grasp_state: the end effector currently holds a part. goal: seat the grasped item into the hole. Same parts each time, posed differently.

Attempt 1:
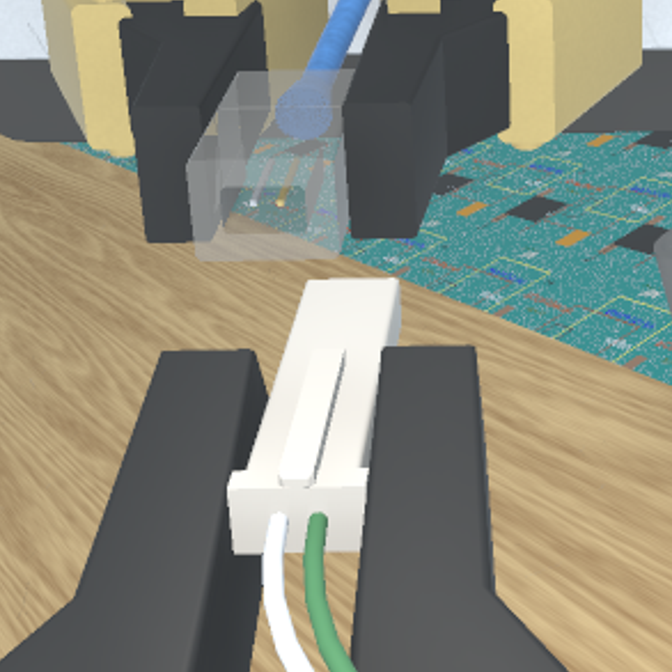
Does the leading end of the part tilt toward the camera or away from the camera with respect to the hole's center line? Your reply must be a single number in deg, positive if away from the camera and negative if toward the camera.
0

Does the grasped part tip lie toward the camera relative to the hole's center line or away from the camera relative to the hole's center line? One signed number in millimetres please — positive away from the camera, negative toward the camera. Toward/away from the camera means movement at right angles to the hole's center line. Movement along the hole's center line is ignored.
-5

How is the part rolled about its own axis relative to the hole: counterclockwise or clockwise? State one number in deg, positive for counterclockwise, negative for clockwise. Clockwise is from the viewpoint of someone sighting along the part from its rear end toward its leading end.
0

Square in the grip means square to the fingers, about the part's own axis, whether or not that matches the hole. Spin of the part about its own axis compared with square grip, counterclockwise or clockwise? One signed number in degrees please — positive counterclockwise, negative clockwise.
0

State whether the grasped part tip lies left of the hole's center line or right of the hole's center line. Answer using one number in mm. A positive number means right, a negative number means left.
12

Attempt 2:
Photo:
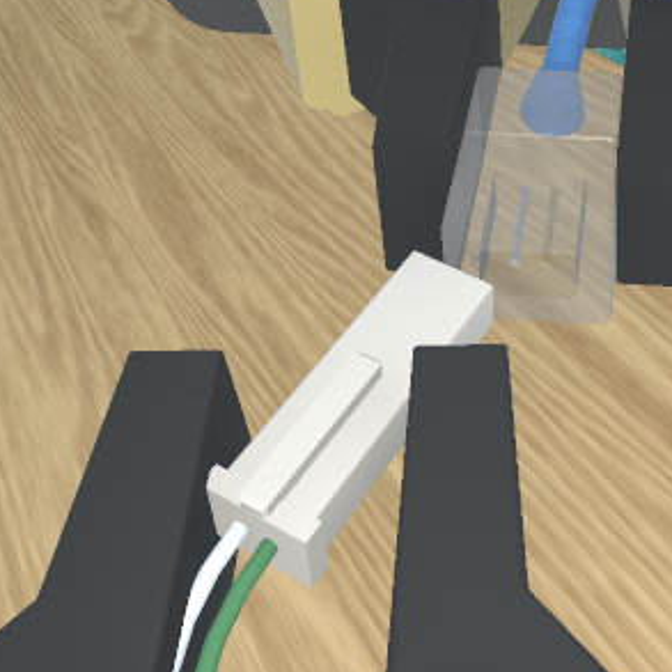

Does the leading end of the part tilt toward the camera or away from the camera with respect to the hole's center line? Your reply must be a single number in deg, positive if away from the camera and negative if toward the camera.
-4

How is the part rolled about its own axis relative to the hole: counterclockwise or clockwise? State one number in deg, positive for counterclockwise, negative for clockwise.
-2

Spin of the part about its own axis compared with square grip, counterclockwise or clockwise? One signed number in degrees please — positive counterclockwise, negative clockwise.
-2

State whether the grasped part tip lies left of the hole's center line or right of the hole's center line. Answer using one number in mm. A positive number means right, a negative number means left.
-7

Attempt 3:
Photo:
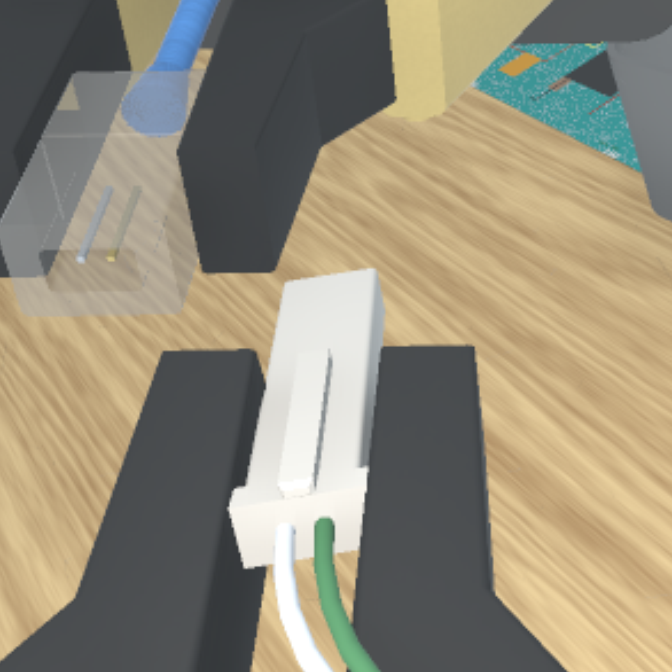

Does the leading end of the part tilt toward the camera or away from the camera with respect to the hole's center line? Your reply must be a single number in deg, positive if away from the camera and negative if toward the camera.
12

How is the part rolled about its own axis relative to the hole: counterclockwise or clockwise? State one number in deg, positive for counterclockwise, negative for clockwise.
6

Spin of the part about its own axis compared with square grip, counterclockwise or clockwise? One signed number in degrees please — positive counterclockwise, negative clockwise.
6

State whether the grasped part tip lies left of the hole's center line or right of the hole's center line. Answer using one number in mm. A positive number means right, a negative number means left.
23

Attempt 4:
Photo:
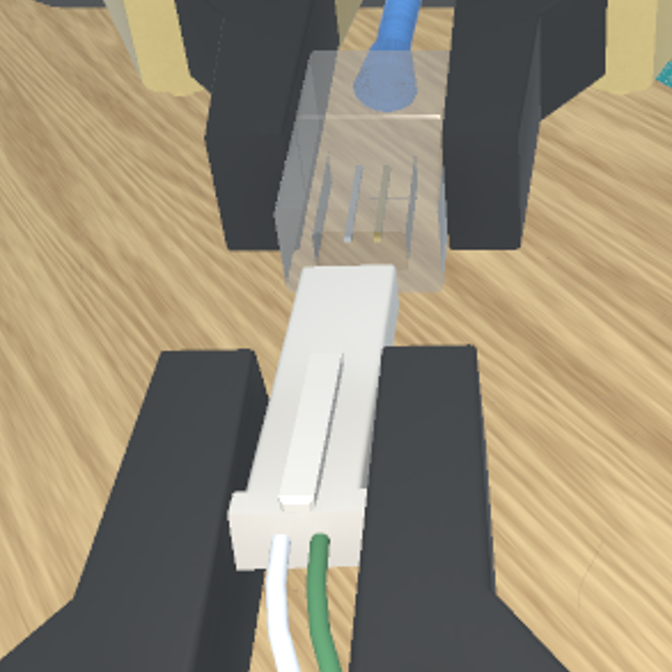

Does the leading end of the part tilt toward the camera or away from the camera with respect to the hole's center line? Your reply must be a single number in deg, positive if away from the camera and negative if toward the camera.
11

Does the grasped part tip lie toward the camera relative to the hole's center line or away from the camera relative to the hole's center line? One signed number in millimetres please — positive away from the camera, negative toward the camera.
-2

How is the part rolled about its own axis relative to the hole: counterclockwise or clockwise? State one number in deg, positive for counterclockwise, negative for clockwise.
1

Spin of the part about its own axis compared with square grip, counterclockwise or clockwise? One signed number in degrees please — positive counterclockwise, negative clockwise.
0

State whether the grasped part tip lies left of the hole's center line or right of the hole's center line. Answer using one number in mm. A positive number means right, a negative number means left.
0

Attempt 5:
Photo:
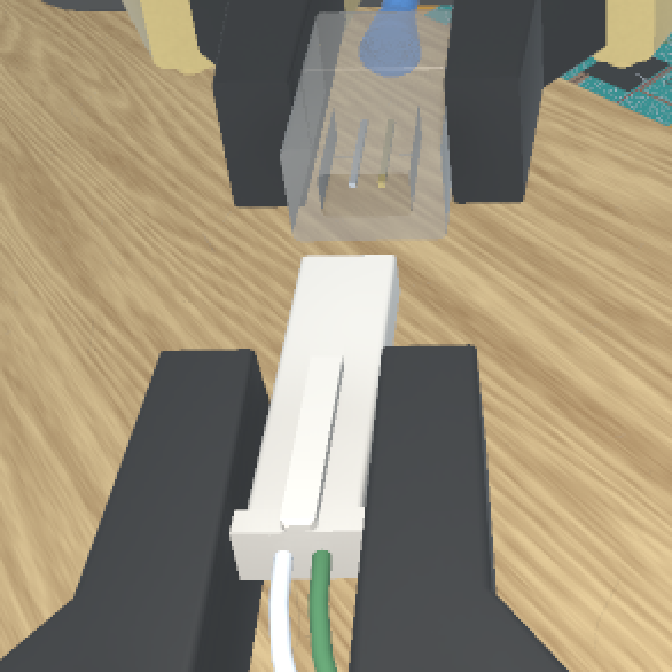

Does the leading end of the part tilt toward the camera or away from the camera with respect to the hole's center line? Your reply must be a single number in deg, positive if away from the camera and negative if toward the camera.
0

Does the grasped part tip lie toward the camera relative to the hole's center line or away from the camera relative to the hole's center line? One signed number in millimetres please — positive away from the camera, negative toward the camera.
0

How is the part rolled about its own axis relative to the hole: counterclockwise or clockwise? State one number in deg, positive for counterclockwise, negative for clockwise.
0

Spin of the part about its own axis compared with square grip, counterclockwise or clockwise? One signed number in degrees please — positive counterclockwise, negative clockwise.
0

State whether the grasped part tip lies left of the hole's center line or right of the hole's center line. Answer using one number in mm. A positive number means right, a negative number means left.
0
